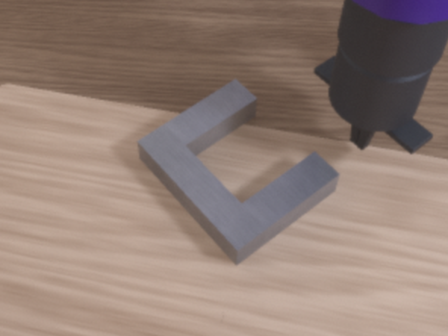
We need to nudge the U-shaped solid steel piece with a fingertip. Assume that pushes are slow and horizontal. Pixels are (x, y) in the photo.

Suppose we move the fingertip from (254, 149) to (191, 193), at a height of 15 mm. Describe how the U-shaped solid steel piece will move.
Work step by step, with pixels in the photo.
In the photo, it goes mostly left.
The center of mass is at (226, 172).
The push's line passes through the center of mass.
Pushing left, through the center of mass, slides it with almost no turn.
Answer: It slides along with almost no turn.
